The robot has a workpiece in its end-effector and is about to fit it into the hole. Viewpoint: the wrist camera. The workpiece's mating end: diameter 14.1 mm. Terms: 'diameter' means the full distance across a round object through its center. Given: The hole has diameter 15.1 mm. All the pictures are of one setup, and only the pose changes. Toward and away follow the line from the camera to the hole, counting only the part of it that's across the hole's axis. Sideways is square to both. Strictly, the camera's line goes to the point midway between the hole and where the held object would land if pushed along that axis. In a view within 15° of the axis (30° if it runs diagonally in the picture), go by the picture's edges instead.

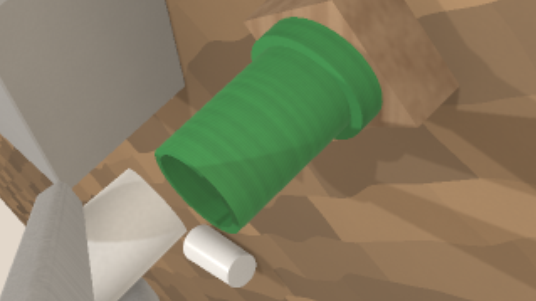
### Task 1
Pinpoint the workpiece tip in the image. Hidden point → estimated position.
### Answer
(157, 199)
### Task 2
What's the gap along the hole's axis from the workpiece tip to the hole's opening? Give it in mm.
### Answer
5.4 mm

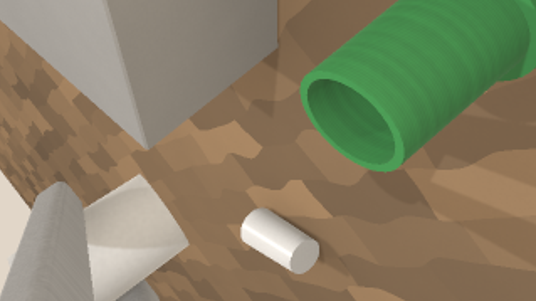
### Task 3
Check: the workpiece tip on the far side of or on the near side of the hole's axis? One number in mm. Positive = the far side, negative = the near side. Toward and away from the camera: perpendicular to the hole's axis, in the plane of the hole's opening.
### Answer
12.0
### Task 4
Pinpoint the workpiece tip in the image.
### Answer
(163, 209)
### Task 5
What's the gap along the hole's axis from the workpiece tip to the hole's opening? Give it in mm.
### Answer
25.9 mm
